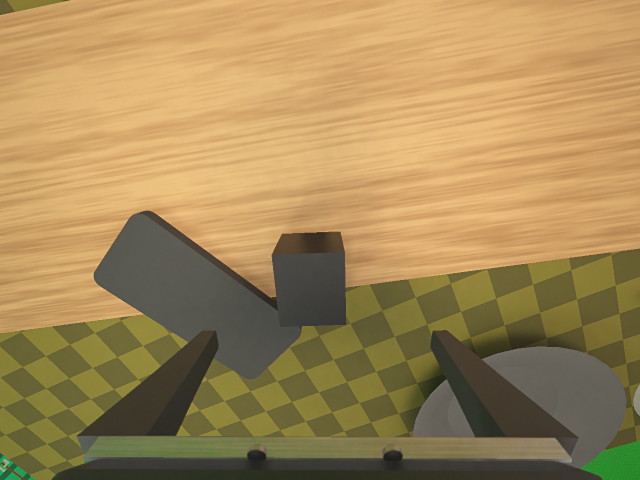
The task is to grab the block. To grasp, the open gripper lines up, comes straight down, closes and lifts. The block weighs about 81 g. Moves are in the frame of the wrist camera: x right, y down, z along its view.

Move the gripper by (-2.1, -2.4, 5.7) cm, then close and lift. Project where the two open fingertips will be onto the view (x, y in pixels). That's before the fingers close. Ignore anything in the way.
(218, 272) and (363, 271)

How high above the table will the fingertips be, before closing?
2.2 cm

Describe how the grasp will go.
It's held firmly, and lifts cleanly.

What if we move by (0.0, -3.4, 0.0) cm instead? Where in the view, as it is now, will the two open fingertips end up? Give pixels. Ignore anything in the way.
(217, 264) and (431, 263)

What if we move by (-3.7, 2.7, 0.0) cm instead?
(138, 395) and (351, 396)
